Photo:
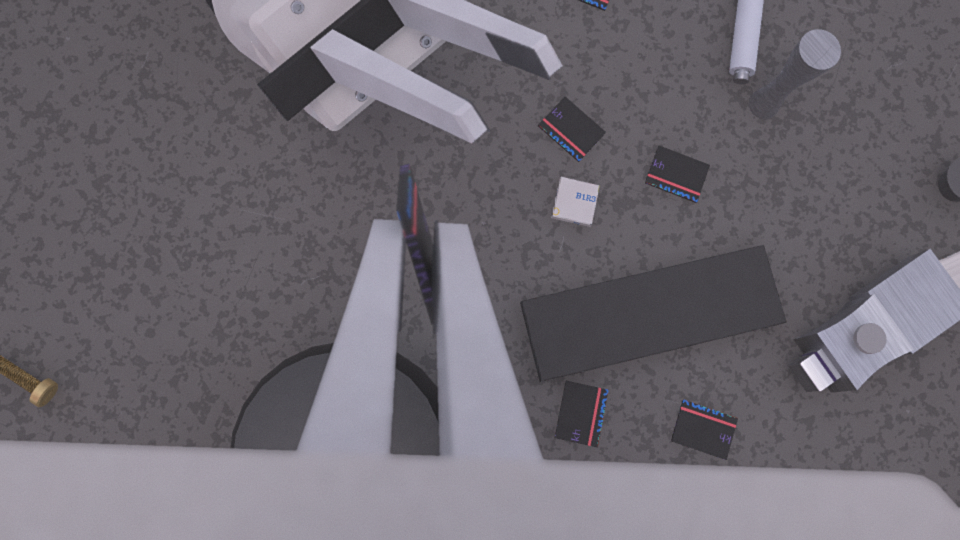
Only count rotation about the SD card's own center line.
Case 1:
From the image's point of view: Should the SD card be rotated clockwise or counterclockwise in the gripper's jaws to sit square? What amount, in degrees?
19° clockwise
